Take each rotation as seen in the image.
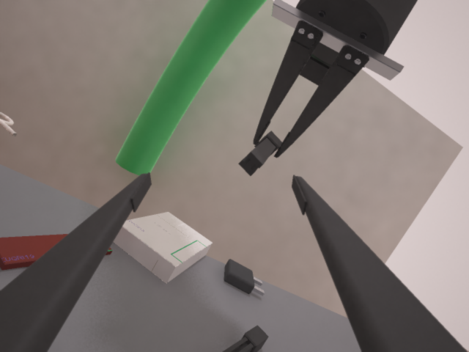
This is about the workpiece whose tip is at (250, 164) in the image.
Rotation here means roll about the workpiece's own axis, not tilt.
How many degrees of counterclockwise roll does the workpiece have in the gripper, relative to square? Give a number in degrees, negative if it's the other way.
-15.8
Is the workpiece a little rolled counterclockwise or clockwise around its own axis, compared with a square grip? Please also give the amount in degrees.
Clockwise, 15.8°
